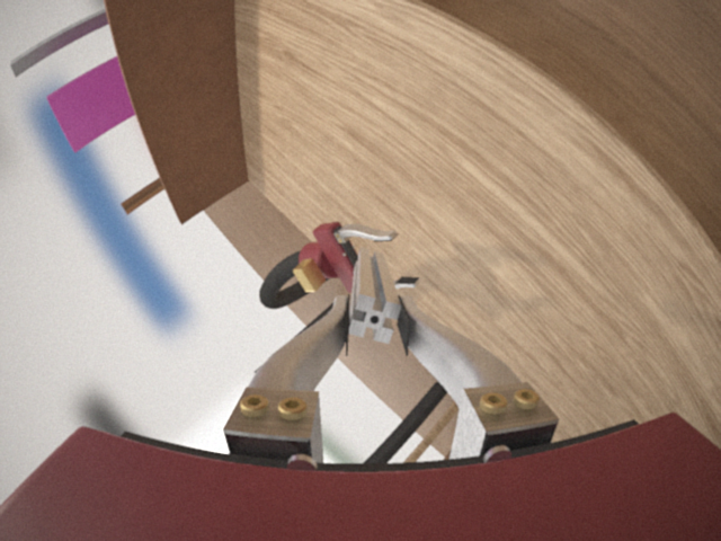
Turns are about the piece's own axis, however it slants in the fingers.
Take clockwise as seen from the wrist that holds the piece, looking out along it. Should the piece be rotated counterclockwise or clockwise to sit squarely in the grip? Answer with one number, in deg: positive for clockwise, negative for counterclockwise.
-16
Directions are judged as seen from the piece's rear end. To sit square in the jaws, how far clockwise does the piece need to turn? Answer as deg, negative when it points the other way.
-16
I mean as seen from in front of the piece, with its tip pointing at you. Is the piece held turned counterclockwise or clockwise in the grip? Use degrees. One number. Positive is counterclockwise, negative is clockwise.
16
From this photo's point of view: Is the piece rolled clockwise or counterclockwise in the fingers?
Clockwise
